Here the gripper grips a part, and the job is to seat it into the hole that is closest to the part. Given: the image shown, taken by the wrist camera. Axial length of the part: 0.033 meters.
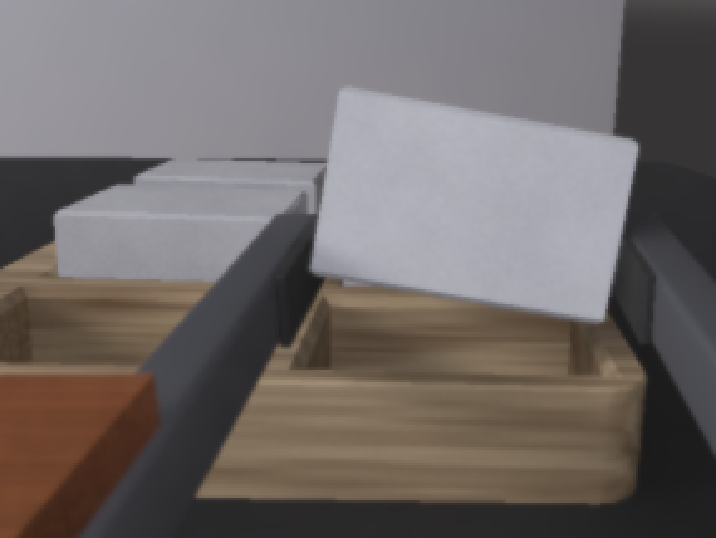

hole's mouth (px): (454, 330)
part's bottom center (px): (456, 284)
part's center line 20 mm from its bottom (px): (474, 183)
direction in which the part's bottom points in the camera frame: [-0.18, 0.98, 0.10]
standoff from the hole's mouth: 10.0 mm
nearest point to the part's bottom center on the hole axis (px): (456, 282)
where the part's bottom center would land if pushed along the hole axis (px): (454, 332)
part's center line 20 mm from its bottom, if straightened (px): (460, 182)
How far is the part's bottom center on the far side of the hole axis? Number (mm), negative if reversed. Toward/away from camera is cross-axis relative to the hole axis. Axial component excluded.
-1.1
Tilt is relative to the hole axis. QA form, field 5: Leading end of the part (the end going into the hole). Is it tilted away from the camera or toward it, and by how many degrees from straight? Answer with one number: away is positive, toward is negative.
-7.8°
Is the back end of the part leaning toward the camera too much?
No
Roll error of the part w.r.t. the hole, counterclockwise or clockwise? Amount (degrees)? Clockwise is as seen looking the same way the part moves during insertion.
1.7 degrees clockwise
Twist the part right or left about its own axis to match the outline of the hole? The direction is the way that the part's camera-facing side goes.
right
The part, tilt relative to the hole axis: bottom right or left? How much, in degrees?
7.9 degrees left
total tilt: 11.1 degrees
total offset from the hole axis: 1.1 mm
